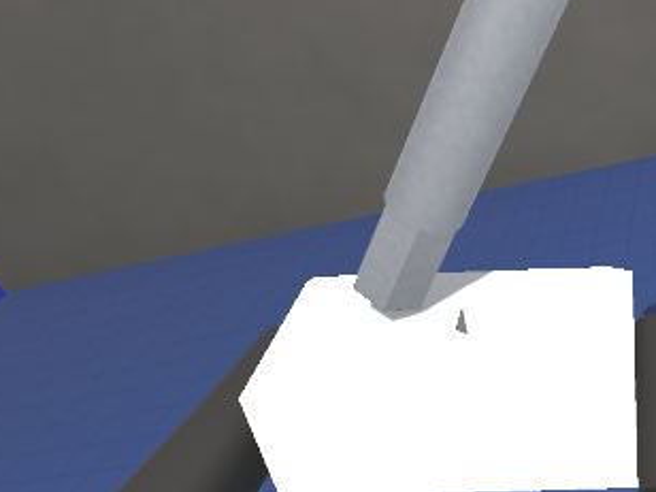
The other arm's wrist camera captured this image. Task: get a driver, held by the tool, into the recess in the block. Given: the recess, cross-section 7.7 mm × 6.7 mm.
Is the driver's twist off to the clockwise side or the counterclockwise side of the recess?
counterclockwise

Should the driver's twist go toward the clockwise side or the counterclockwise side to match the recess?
clockwise

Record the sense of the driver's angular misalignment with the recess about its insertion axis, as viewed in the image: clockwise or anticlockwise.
anticlockwise

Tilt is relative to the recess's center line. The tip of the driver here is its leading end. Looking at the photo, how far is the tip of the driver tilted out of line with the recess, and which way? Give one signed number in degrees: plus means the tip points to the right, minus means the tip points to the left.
-29.3°

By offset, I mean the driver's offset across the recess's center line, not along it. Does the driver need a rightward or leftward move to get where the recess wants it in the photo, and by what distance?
Rightward, 9 mm

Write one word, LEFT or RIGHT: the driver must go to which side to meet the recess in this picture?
RIGHT

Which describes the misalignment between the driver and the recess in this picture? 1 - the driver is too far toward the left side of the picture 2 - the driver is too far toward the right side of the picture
1

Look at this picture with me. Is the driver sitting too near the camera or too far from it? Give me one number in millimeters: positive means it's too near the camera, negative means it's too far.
-4 mm

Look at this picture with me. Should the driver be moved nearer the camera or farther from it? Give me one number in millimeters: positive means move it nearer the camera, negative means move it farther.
+4 mm

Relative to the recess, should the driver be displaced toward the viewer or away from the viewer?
Toward the viewer
